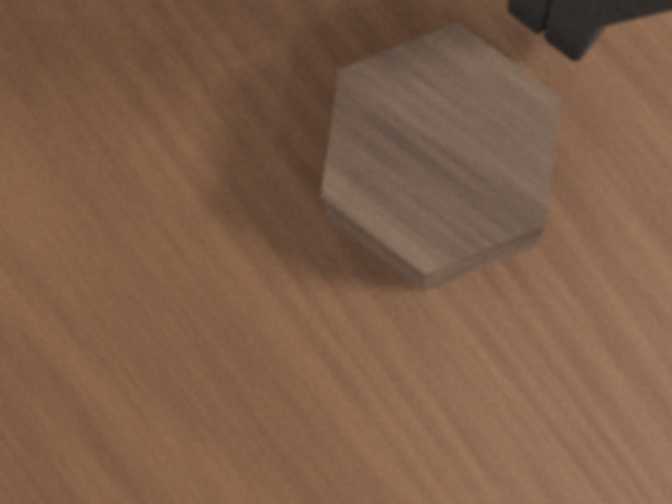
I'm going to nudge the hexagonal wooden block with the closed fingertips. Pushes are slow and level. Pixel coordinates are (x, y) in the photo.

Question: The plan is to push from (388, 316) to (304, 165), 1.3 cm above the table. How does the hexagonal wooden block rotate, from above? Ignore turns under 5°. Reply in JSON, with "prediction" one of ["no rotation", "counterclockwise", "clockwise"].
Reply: {"prediction": "clockwise"}

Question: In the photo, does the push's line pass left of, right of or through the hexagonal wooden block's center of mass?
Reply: Left of it

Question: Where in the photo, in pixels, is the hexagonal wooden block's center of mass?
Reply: (441, 160)

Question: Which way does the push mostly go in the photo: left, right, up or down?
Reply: up
